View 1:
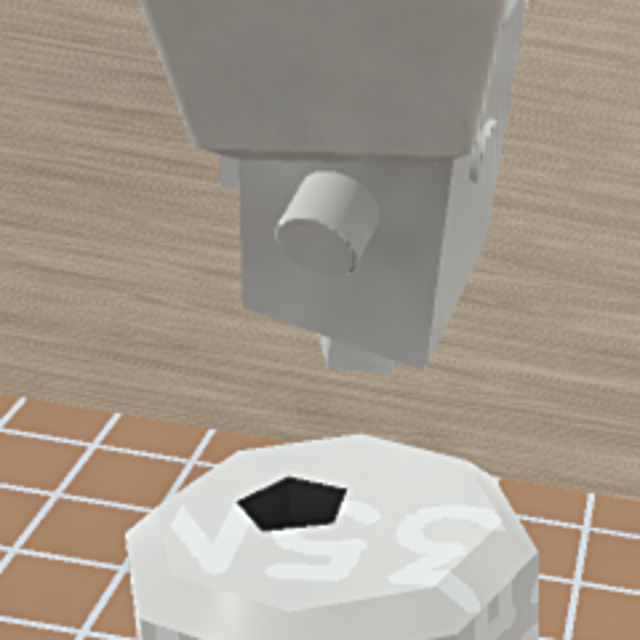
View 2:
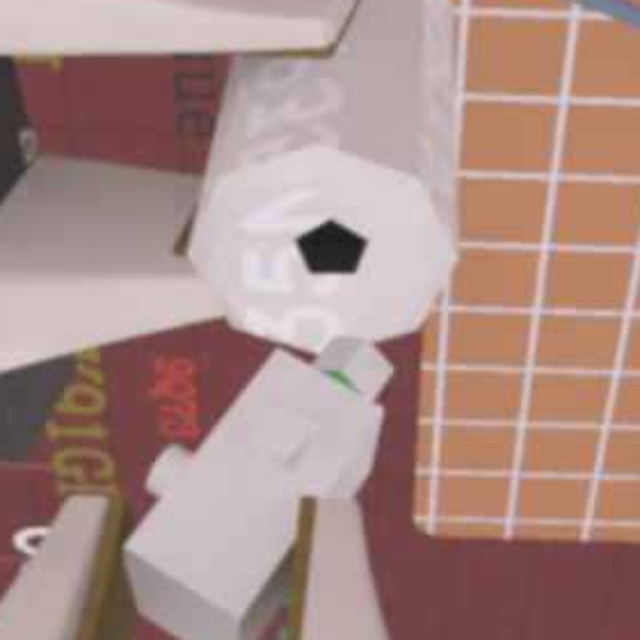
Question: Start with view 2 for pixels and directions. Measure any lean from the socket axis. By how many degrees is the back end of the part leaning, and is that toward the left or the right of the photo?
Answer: 27.5°, toward the left.
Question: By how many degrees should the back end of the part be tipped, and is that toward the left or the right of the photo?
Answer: 27.5°, toward the right.
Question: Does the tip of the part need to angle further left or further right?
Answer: Further left
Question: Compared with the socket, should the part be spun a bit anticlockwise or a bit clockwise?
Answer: anticlockwise
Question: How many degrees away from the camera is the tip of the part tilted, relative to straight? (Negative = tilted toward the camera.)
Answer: -13.7°
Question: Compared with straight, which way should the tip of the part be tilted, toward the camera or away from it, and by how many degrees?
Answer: Away from the camera, 13.7°
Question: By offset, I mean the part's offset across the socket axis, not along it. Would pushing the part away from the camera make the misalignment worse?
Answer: Yes
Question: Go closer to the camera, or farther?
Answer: Closer.
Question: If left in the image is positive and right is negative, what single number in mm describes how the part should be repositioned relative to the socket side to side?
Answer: +3.7 mm
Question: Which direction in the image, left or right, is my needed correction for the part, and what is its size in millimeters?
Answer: Left, 3.7 mm
